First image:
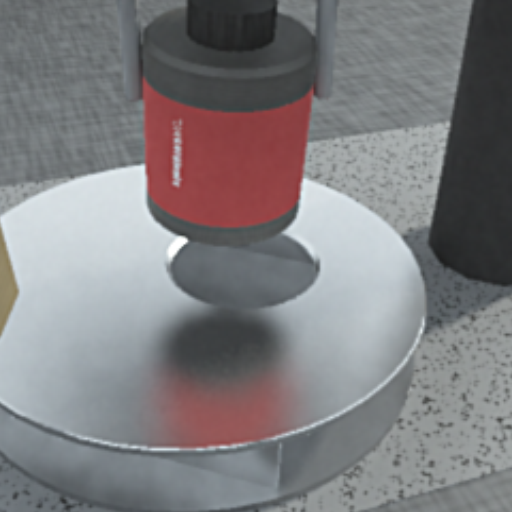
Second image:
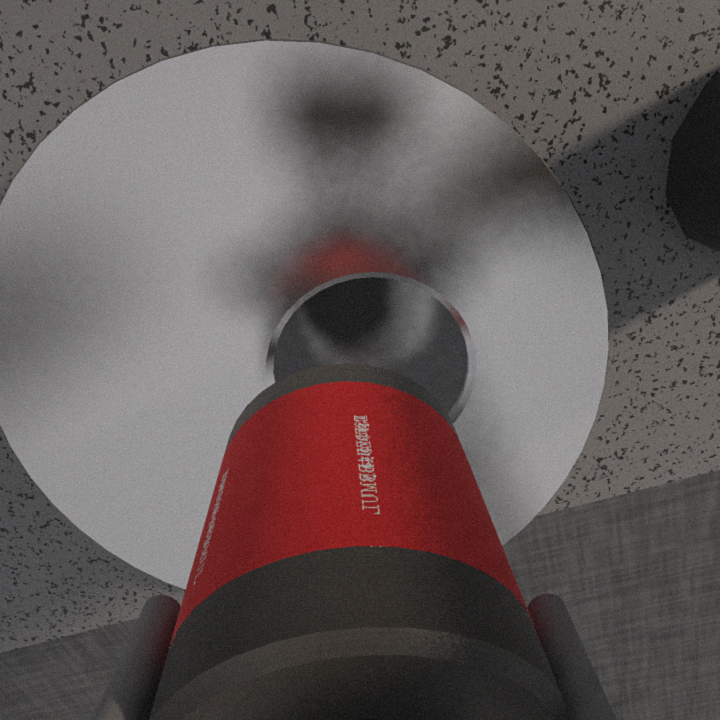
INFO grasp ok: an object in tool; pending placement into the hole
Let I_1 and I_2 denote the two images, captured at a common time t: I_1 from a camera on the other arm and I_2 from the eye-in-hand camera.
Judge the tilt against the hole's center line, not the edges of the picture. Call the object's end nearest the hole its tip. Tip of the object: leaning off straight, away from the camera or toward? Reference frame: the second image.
Toward
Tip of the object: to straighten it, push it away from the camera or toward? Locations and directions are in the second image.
Away
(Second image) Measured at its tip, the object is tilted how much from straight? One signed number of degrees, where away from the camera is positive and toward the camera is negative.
-3°
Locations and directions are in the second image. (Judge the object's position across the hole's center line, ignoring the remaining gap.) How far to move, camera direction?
8 mm toward the camera.
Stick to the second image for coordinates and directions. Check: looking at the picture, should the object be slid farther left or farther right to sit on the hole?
Farther right
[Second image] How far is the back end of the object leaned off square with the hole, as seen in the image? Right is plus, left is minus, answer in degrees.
2°
